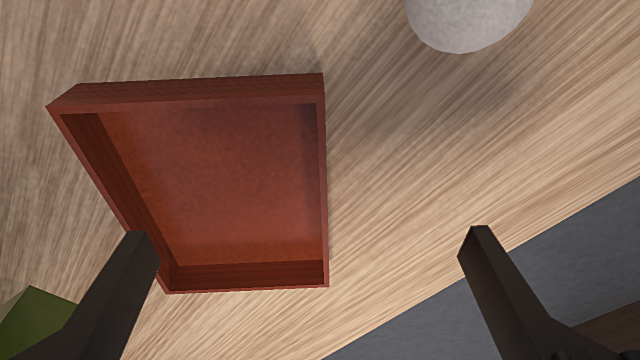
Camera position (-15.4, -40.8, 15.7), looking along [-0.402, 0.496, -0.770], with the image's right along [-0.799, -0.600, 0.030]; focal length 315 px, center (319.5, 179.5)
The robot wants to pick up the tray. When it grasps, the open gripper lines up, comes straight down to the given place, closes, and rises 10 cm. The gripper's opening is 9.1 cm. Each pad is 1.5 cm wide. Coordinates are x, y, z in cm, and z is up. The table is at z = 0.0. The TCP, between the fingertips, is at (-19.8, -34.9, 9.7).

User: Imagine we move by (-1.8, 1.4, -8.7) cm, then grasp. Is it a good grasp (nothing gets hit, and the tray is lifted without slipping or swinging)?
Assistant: Yes.

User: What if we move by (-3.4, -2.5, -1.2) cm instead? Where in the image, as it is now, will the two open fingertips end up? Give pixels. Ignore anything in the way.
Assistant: (299, 215) and (572, 211)

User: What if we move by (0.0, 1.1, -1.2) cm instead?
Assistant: (156, 235) and (422, 231)

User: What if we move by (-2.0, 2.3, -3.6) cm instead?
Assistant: (213, 225) and (417, 222)

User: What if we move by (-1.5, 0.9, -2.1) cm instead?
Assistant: (208, 229) and (447, 225)

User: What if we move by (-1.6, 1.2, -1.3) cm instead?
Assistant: (201, 252) and (449, 248)

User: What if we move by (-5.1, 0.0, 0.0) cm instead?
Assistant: (299, 298) and (549, 293)
